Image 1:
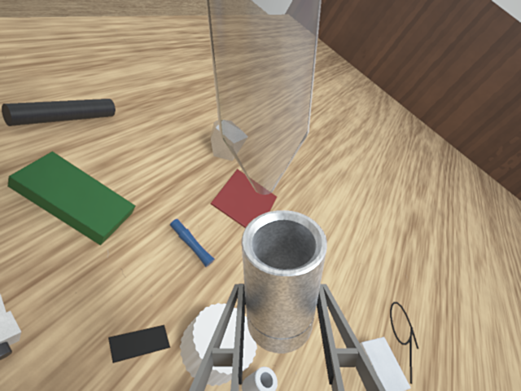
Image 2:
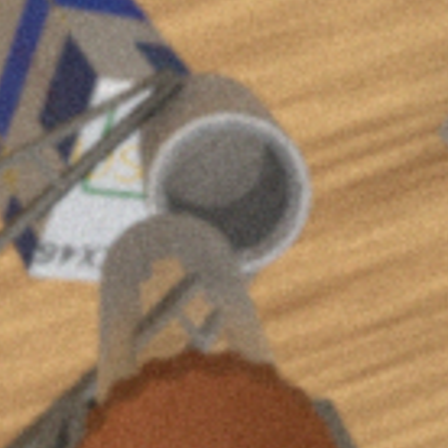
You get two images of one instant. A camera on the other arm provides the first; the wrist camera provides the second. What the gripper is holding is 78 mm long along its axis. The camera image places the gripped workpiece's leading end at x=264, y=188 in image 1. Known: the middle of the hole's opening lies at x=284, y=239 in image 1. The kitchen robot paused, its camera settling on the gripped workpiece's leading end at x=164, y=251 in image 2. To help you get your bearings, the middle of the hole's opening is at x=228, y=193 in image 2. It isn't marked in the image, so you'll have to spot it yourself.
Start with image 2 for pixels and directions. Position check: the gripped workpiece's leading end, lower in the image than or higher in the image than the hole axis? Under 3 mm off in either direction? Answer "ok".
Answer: ok

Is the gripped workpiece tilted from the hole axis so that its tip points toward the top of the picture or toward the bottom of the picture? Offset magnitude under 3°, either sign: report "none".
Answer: none

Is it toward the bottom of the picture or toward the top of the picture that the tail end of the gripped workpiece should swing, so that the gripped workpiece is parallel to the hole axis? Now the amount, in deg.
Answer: 0°
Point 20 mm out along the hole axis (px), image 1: x=286, y=187
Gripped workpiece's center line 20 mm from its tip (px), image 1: x=264, y=105
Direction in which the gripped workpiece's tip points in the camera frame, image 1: [0.01, 0.74, 0.67]
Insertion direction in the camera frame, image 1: [0.01, 0.74, 0.67]
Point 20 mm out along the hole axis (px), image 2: x=241, y=223
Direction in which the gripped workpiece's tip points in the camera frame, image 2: [0.00, -0.08, 1.00]
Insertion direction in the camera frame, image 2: [0.00, -0.08, 1.00]
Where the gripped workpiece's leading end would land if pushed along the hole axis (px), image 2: x=156, y=205
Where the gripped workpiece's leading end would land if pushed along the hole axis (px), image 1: x=264, y=265
